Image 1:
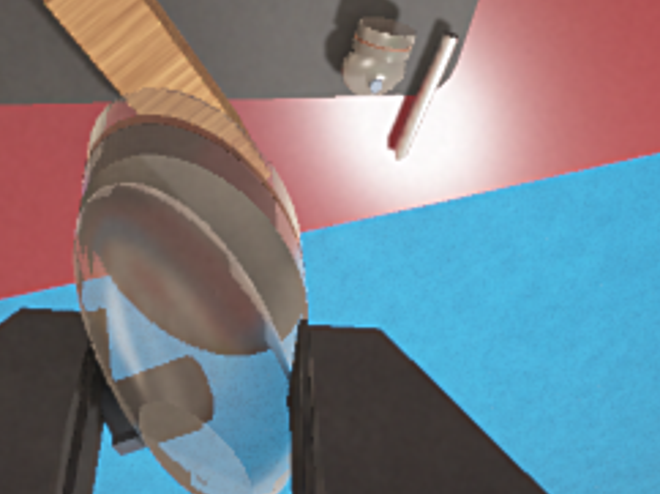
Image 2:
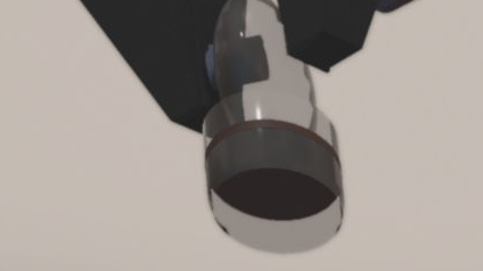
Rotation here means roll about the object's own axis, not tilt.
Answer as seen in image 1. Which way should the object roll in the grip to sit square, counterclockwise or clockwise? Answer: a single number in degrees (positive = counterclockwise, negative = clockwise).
-29.1
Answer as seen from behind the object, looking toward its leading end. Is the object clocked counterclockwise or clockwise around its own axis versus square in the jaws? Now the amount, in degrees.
29.1° counterclockwise
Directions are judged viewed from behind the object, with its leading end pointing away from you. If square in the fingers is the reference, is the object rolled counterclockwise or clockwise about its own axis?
Counterclockwise
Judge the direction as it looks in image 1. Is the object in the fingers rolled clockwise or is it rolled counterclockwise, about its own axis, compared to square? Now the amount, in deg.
29.1° counterclockwise
